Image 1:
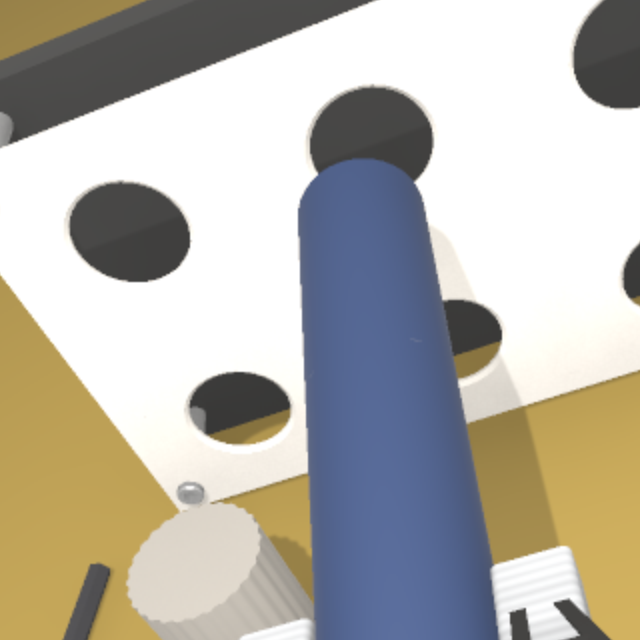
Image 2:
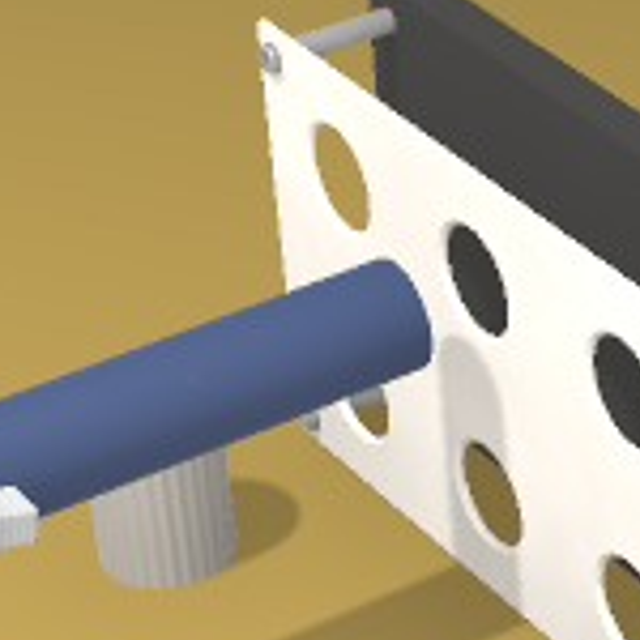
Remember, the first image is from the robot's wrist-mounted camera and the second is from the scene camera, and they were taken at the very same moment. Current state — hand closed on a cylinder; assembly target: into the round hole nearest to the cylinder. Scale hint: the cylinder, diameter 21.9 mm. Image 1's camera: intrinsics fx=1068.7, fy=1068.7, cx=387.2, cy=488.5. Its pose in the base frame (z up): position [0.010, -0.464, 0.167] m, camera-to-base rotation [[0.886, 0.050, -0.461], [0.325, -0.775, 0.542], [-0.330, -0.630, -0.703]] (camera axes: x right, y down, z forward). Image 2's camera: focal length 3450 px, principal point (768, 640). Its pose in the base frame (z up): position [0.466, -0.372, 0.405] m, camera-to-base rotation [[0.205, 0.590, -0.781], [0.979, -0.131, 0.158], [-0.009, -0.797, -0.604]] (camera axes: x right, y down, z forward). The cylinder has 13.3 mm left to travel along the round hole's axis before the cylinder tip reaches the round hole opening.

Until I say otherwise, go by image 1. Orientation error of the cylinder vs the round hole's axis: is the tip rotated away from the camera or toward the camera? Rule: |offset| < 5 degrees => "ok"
ok
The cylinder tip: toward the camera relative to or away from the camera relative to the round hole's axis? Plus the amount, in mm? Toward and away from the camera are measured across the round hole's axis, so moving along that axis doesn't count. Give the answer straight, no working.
Away, 5 mm
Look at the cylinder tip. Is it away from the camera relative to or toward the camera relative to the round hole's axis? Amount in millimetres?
Away, 5 mm
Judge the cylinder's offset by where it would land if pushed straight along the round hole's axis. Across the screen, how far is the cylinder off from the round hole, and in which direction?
3 mm to the left
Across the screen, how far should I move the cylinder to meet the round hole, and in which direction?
3 mm to the right
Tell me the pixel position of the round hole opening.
(372, 149)
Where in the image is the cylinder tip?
(361, 216)
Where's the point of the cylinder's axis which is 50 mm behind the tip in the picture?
(384, 412)
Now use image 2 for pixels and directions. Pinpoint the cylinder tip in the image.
(400, 313)
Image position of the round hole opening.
(472, 282)
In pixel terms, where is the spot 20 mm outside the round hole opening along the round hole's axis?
(380, 317)
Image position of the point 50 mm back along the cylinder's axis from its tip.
(161, 405)
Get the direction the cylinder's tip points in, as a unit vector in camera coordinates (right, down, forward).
[0.80, -0.37, 0.47]
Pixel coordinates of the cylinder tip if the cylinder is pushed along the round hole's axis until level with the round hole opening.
(461, 290)
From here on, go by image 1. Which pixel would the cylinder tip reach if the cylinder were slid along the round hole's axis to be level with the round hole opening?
(356, 176)
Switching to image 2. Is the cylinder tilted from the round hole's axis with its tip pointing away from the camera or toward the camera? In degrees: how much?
0.0 degrees
